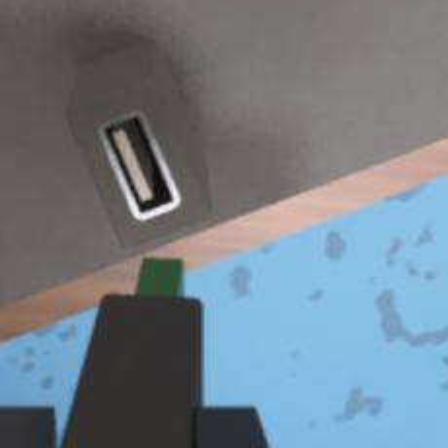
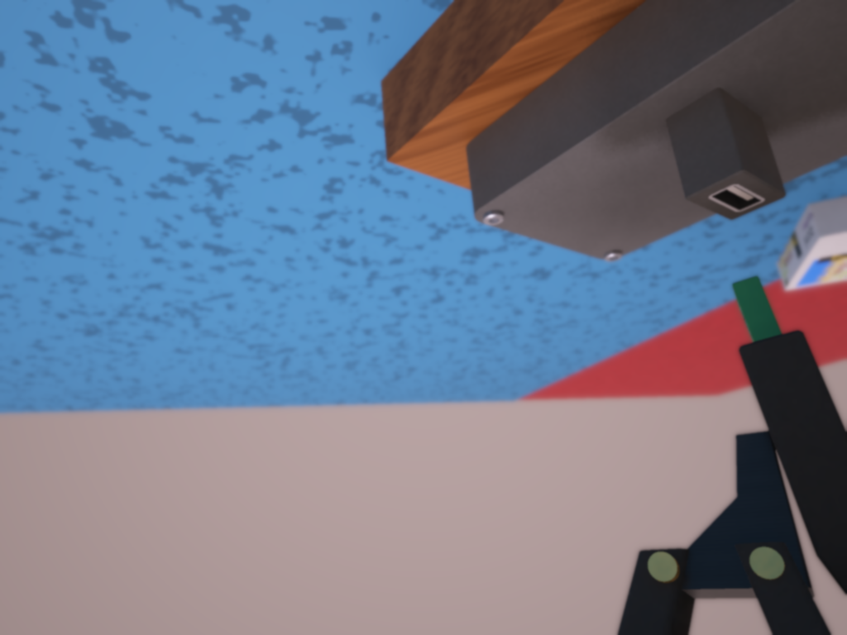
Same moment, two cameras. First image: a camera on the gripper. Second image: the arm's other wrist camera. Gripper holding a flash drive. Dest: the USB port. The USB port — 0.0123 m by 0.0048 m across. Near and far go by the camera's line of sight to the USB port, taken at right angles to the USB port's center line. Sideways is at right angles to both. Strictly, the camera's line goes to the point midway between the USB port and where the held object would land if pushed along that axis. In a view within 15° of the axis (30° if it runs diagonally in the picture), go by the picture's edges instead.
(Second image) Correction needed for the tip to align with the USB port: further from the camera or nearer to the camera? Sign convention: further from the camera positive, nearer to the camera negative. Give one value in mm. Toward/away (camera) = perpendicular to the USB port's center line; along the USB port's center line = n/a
8.3
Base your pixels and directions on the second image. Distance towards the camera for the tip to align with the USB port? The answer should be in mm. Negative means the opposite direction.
-8.3
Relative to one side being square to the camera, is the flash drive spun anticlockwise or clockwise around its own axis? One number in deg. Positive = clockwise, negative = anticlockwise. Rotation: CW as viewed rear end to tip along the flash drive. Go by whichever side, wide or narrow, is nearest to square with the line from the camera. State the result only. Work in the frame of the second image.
3
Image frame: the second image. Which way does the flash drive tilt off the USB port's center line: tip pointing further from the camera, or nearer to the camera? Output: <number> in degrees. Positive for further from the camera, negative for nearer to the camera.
2
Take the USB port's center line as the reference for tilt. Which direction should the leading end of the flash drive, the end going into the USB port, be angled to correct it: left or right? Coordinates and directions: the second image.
right
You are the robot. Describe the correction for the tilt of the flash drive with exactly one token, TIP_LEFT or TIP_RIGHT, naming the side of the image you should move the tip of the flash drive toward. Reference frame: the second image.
TIP_RIGHT
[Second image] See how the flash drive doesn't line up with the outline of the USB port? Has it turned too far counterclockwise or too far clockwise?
clockwise
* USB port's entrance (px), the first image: (139, 165)
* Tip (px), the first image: (163, 307)
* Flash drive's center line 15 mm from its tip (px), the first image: (149, 383)
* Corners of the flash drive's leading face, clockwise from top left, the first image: (142, 255), (183, 257), (183, 357), (142, 355)
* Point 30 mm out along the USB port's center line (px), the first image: (135, 267)
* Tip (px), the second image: (746, 289)
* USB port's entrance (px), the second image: (736, 198)
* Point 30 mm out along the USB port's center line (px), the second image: (775, 334)
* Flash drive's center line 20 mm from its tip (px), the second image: (787, 390)
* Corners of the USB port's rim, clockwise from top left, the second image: (711, 196), (734, 185), (762, 200), (739, 210)
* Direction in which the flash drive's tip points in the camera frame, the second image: [-0.14, -0.91, 0.40]
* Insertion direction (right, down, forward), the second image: [-0.08, -0.94, 0.32]
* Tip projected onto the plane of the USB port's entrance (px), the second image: (718, 186)
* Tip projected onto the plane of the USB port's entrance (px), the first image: (162, 226)
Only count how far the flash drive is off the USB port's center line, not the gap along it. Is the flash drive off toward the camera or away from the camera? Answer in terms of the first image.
away from the camera
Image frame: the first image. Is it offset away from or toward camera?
Away
